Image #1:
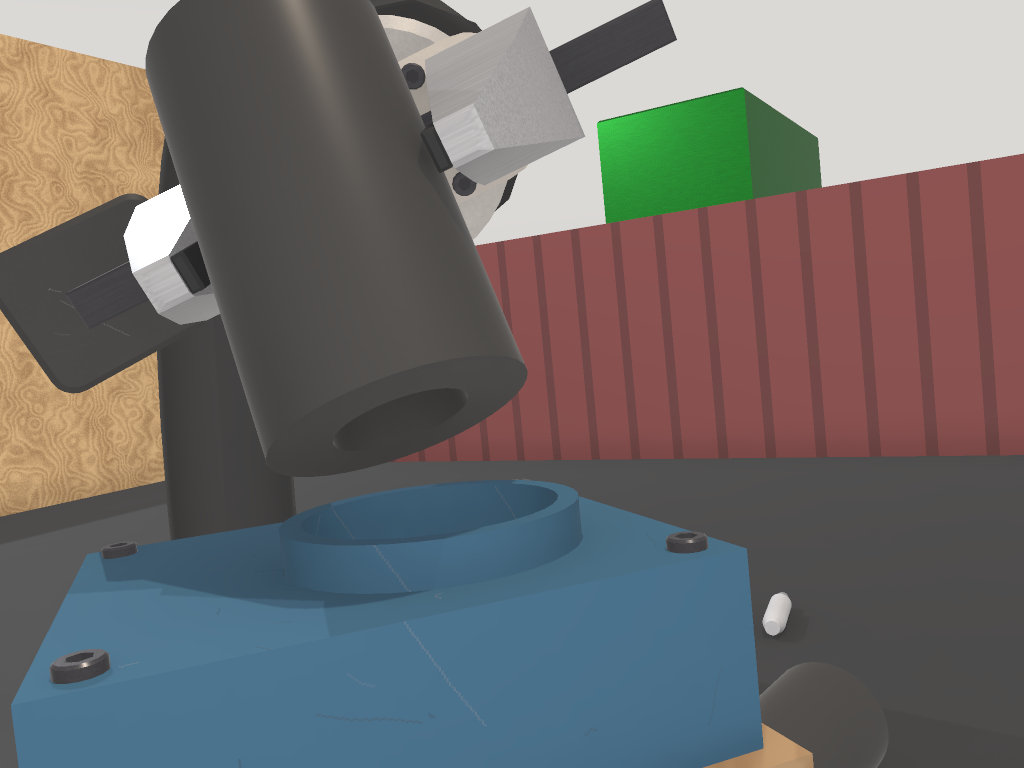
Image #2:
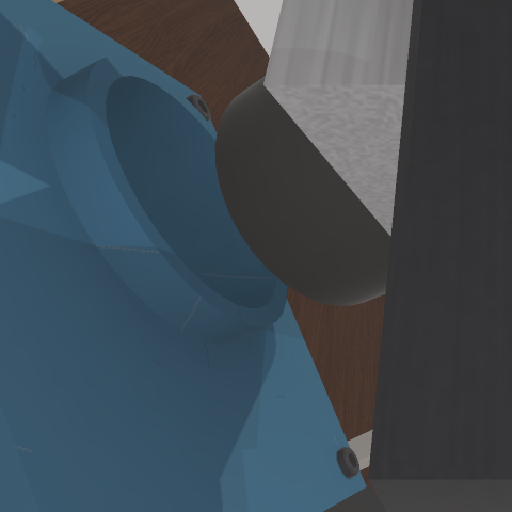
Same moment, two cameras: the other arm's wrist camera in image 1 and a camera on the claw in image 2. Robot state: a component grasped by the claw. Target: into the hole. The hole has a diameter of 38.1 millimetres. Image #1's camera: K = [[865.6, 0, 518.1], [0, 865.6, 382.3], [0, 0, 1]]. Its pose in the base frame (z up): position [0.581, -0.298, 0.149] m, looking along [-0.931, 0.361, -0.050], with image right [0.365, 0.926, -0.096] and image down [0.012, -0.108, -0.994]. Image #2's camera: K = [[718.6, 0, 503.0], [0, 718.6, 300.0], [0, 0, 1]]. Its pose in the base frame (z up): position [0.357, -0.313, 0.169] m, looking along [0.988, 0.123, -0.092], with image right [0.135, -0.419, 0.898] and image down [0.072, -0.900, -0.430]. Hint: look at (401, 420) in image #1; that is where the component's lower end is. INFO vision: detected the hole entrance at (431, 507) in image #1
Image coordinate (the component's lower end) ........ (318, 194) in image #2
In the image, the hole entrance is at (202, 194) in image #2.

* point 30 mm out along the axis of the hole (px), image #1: (410, 306)
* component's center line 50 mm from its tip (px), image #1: (294, 129)
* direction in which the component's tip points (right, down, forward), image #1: [0.37, 0.88, -0.29]
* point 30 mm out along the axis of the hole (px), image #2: (378, 103)
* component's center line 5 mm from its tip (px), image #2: (340, 182)
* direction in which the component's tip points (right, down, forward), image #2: [-0.81, 0.29, 0.51]
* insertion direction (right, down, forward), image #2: [-0.90, 0.43, 0.09]
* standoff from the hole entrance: 14.1 mm
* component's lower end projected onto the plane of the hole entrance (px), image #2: (242, 233)
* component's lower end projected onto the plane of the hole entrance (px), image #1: (412, 522)
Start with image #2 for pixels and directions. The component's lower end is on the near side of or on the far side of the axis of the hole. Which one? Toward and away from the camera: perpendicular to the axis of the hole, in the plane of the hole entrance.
far side
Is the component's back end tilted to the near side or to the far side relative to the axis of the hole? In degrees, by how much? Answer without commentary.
near side, 26°
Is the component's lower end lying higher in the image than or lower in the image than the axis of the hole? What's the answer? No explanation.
lower
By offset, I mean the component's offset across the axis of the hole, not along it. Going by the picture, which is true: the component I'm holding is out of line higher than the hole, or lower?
lower
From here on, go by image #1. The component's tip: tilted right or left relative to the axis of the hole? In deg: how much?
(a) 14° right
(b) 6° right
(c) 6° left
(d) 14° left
a
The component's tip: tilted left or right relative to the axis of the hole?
right
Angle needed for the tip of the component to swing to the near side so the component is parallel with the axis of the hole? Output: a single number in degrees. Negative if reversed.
-22
